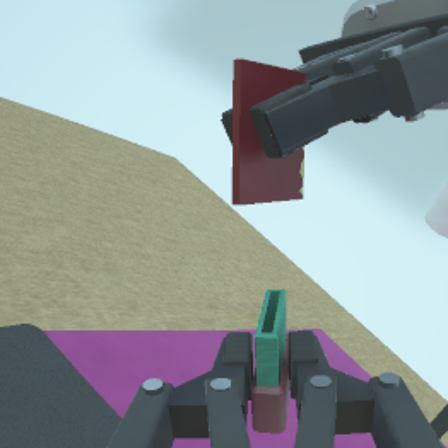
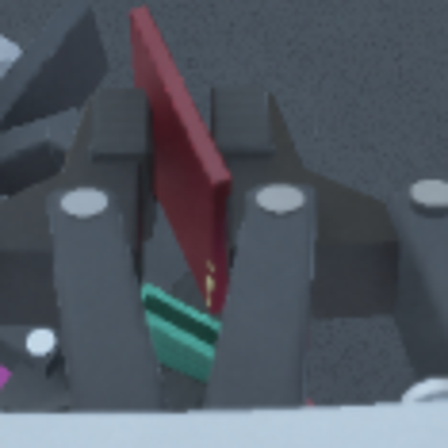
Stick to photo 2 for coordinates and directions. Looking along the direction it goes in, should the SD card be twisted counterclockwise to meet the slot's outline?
Yes.
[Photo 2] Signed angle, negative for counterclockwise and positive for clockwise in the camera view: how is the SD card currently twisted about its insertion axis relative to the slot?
33°
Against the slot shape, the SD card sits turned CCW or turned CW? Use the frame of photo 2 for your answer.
CW
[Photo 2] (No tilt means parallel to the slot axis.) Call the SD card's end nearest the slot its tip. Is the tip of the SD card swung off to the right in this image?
No.
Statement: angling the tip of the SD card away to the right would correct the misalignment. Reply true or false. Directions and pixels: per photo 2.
true
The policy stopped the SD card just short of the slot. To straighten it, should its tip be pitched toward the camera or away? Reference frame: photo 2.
Its tip should be pitched toward the camera.
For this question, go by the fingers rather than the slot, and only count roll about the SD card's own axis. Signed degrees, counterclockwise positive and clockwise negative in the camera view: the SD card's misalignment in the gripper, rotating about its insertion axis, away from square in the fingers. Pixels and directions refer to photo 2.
21°
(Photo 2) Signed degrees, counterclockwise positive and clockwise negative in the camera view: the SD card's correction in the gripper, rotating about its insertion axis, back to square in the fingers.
-21°
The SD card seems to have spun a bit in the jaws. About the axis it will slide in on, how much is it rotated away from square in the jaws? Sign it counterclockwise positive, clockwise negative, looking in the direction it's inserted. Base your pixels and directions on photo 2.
21°
